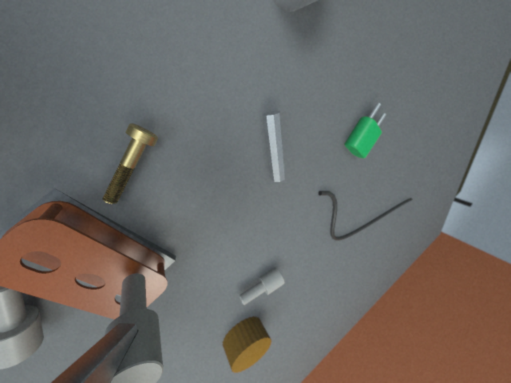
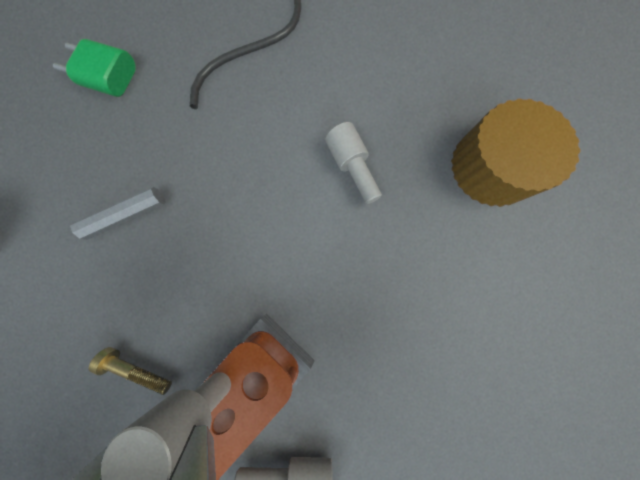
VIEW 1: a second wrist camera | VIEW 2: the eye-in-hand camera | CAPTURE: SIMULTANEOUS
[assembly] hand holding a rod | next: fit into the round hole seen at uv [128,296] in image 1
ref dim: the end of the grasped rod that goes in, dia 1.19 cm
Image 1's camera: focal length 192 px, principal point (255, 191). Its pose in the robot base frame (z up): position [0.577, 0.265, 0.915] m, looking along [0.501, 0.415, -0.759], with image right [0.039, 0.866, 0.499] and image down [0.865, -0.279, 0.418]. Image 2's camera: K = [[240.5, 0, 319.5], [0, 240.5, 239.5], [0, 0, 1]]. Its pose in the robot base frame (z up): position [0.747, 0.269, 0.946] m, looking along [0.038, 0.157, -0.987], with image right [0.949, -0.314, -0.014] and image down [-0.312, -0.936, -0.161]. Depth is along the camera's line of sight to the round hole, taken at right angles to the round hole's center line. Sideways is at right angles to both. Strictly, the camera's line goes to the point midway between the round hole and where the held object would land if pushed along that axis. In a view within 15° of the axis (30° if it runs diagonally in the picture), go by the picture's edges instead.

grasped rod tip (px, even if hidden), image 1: (134, 280)
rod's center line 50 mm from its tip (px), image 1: (132, 372)
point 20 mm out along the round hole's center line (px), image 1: (125, 325)
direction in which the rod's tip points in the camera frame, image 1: [-0.48, -0.38, 0.79]
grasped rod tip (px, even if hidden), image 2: (220, 383)
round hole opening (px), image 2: (254, 386)
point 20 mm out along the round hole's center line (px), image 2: (239, 409)
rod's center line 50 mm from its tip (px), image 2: (145, 457)
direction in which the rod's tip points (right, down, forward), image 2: [0.06, 0.13, 0.99]
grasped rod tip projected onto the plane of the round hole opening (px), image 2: (224, 379)
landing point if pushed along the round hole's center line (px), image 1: (134, 274)
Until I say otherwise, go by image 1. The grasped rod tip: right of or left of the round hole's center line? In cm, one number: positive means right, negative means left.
0.22
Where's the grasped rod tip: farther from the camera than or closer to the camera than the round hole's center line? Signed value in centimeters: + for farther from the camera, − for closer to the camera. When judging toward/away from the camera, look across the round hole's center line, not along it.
-1.68
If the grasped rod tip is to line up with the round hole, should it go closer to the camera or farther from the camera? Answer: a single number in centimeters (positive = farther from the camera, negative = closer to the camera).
1.68
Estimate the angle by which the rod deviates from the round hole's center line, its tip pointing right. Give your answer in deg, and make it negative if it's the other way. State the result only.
-2
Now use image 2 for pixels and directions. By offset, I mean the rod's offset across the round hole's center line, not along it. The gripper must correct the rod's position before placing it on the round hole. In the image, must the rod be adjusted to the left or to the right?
To the right
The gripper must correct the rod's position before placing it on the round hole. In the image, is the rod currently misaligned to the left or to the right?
To the left
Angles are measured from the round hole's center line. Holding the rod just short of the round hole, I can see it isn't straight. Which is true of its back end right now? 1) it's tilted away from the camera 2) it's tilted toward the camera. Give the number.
2
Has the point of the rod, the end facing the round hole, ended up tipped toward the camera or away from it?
Away from it
